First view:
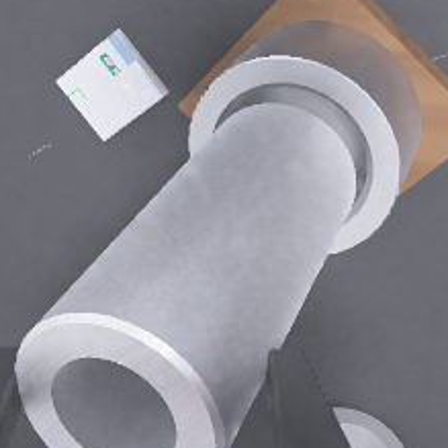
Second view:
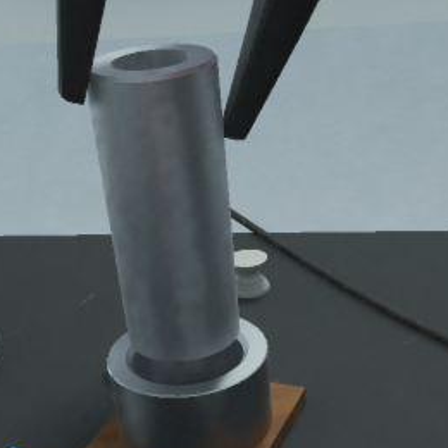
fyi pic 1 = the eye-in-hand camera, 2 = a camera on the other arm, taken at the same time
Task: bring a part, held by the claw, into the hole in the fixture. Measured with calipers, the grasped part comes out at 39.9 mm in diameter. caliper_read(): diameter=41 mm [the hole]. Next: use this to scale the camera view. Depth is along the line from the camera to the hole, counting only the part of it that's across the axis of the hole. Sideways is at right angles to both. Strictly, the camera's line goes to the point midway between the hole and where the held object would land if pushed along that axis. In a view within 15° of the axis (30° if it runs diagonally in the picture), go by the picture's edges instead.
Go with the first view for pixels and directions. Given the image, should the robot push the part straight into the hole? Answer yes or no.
Yes. It's lined up and straight, so push it straight in.

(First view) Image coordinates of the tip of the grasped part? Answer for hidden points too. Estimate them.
(280, 175)

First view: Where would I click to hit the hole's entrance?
(289, 162)

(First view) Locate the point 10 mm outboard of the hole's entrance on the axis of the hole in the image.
(277, 178)

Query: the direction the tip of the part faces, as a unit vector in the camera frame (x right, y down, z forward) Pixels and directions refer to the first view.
[0.37, -0.43, 0.82]

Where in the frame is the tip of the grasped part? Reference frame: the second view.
(184, 331)

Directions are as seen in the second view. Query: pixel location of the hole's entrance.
(186, 350)

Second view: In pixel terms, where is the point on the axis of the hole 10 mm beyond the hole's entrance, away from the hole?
(183, 326)

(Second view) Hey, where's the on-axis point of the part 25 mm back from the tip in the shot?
(176, 267)

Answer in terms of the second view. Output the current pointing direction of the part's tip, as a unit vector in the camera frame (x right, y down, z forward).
[0.09, 0.81, 0.59]

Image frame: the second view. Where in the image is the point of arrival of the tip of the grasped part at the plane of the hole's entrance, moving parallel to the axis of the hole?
(186, 350)

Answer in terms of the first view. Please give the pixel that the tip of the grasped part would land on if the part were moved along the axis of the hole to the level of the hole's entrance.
(289, 161)
